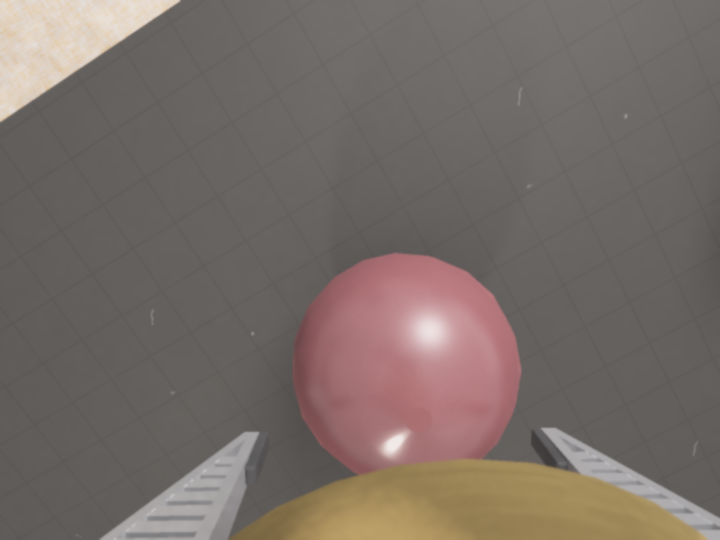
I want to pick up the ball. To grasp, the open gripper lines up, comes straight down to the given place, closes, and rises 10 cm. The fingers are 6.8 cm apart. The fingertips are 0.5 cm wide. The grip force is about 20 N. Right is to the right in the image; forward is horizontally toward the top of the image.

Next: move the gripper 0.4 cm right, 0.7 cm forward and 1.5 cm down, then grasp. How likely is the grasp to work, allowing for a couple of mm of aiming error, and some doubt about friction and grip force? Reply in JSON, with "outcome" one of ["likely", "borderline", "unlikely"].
{"outcome": "borderline"}
